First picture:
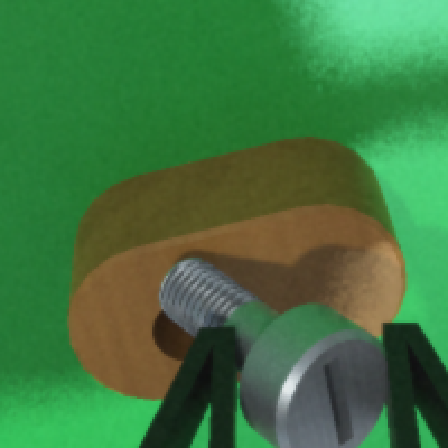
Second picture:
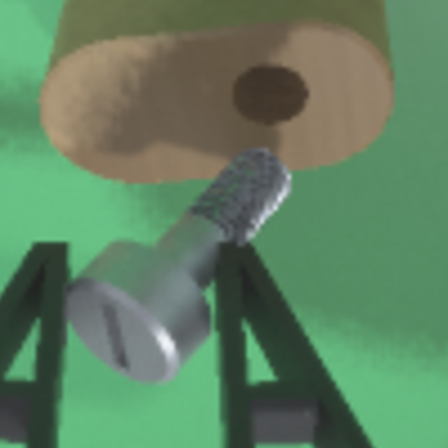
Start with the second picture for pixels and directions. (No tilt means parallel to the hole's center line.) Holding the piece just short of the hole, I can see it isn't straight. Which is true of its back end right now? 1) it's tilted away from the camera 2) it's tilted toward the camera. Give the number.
1

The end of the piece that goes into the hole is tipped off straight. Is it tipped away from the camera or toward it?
toward

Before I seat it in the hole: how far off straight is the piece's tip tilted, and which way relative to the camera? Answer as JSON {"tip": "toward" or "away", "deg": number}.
{"tip": "toward", "deg": 2}

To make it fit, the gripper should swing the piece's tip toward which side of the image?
Left

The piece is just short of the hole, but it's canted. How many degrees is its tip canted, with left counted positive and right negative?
-31°

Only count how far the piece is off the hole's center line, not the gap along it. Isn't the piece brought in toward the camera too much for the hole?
No
